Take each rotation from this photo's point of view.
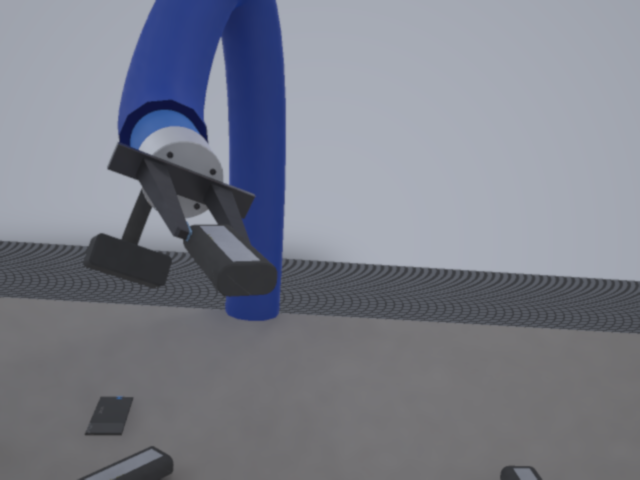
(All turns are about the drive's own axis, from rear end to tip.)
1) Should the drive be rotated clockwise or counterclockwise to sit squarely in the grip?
Clockwise
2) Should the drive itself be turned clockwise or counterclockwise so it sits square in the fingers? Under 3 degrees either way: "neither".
Clockwise
